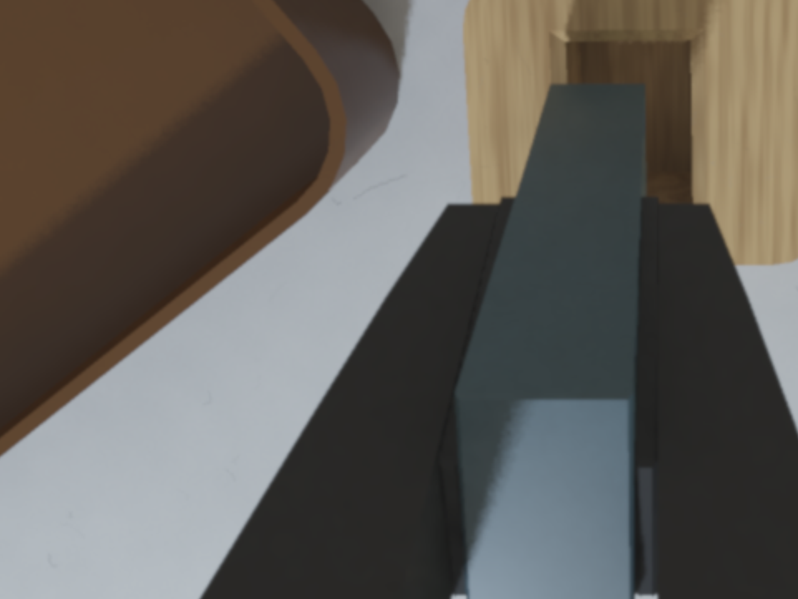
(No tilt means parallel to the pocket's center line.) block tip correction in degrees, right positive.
3
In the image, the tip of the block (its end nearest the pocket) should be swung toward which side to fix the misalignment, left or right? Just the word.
right
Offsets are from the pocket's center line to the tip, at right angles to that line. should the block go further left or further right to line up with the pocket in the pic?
further right
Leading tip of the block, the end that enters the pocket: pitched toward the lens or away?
Toward the lens
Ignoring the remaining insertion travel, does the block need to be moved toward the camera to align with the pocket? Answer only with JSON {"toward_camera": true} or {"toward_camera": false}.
{"toward_camera": true}
